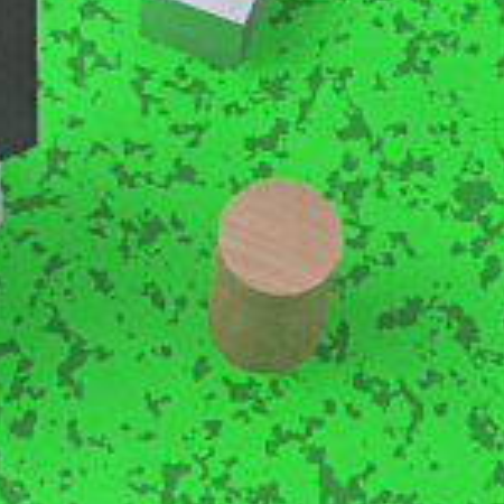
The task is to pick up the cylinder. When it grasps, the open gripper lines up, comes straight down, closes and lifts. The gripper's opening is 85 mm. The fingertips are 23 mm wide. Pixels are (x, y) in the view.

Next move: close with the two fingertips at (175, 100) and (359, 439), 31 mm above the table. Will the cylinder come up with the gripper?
Yes
